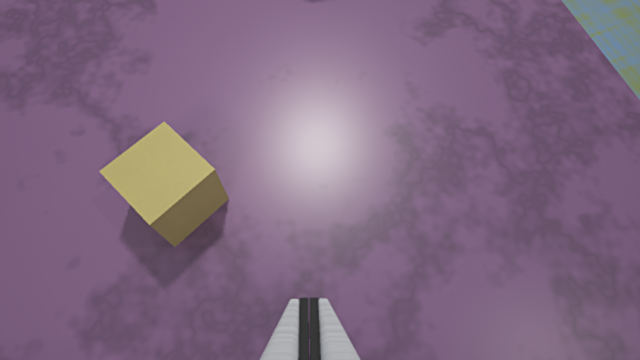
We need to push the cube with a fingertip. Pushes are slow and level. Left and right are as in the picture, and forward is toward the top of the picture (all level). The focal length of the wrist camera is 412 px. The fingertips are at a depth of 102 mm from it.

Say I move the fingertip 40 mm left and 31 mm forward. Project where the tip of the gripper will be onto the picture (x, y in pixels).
[166, 204]

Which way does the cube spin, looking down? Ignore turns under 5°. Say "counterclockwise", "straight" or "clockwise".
clockwise
